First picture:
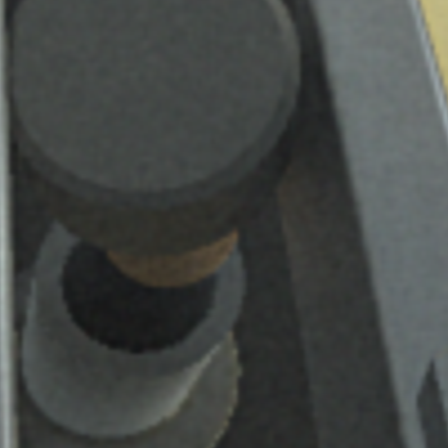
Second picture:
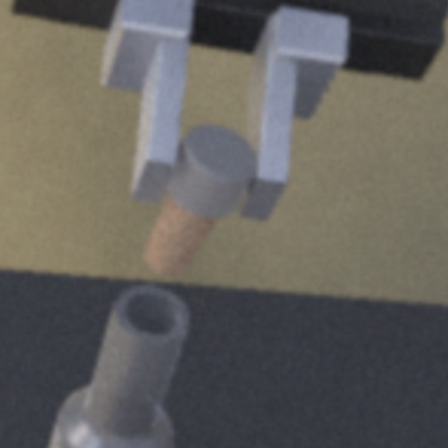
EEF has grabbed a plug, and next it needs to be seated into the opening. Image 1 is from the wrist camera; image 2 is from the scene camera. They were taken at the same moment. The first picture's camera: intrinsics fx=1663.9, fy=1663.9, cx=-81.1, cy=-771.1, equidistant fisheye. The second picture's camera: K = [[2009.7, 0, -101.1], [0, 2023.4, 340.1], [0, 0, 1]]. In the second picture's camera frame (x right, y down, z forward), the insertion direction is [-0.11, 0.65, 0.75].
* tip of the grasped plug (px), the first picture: [169, 222]
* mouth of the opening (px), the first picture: [139, 281]
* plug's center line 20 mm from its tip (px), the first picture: [160, 157]
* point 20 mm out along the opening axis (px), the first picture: [159, 230]
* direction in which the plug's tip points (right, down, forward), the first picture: [0.16, 0.76, 0.64]
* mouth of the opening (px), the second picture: [151, 313]
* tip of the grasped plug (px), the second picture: [165, 259]
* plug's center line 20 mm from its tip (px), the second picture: [192, 208]
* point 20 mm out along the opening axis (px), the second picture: [167, 263]
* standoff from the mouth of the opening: 22 mm
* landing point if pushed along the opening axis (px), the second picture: [149, 313]
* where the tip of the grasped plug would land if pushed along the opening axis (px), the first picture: [146, 279]
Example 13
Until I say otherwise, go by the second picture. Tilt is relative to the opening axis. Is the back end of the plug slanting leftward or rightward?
It slants rightward.
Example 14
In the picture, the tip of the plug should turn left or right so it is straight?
right
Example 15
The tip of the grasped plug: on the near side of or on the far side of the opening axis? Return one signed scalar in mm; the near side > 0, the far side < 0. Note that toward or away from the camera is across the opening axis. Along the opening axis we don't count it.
0
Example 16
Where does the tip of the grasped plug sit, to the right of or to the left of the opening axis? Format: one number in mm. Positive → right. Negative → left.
-1
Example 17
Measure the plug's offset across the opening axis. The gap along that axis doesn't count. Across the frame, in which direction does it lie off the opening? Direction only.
left
